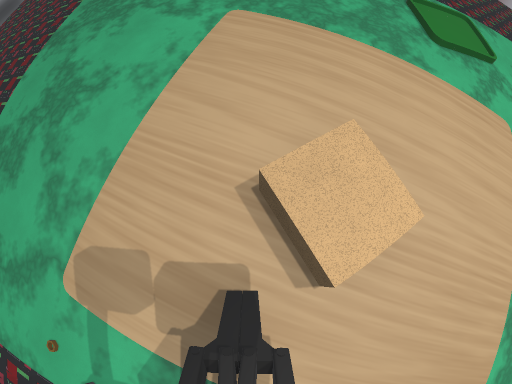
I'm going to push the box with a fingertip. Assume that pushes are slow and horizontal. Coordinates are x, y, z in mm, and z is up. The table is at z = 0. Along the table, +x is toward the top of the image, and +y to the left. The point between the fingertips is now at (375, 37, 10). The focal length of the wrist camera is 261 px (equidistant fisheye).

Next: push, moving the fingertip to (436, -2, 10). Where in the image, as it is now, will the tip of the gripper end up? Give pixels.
(303, 203)

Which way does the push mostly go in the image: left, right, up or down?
up

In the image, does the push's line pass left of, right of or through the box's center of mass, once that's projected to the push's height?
Left of it

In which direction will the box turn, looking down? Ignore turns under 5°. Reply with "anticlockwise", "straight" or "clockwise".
clockwise
